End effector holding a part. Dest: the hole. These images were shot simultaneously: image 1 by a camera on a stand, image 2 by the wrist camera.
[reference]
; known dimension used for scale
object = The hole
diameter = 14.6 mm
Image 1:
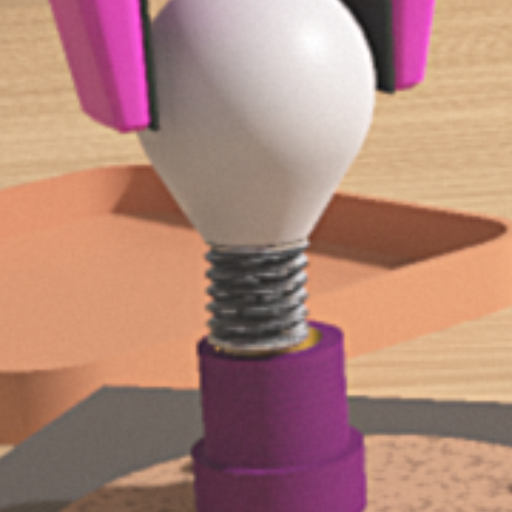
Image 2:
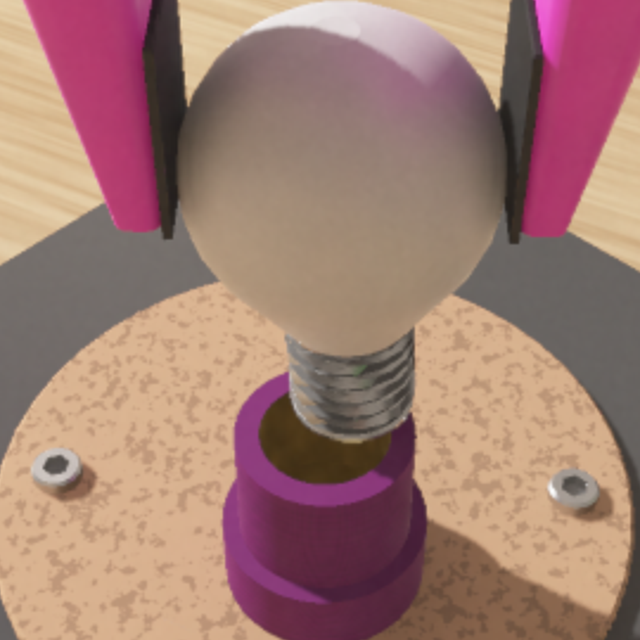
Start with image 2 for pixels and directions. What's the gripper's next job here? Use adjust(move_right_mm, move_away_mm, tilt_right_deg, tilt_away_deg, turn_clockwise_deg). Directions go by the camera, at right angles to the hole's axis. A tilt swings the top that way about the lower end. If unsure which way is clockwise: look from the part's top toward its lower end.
adjust(-3.1, -3.9, 3, 0, 0)
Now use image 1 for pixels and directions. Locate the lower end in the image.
(257, 339)
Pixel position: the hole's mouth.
(269, 339)
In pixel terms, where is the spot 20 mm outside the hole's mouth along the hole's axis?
(259, 192)
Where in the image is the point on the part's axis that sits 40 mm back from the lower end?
(250, 28)
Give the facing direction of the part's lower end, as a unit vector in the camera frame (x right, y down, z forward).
[0.05, 0.92, 0.38]
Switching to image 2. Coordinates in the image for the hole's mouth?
(325, 432)
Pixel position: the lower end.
(353, 397)
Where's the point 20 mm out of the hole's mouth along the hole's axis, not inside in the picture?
(325, 301)
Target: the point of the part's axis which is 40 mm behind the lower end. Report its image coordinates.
(338, 101)
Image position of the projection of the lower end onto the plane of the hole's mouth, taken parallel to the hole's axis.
(353, 406)
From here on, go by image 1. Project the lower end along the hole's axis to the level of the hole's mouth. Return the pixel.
(258, 350)
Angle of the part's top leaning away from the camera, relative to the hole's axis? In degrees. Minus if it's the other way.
1
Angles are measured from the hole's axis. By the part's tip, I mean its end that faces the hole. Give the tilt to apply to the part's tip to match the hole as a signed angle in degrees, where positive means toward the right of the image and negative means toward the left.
+3°
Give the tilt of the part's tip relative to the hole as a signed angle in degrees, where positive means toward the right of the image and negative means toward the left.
-3°
